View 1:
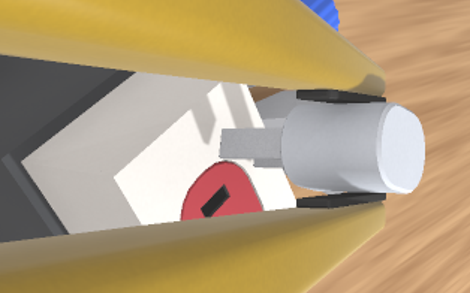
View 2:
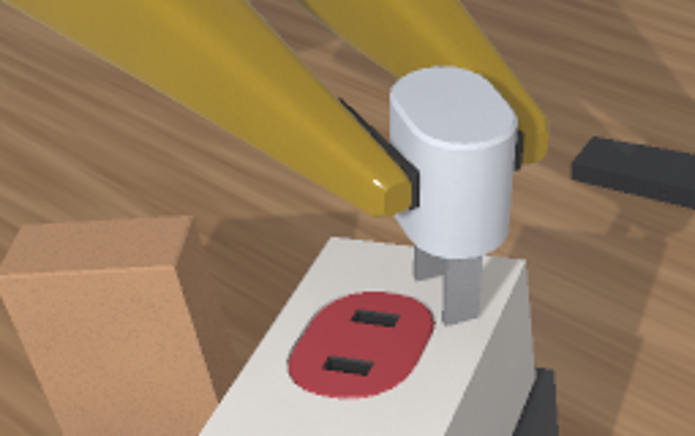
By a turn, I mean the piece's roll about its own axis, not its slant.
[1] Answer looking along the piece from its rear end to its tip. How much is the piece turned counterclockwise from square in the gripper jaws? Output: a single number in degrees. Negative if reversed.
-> -10
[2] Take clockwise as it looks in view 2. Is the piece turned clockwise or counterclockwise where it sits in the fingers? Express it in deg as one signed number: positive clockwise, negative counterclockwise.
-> 10
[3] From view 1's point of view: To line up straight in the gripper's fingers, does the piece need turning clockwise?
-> no
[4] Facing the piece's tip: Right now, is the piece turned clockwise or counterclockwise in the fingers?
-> counterclockwise
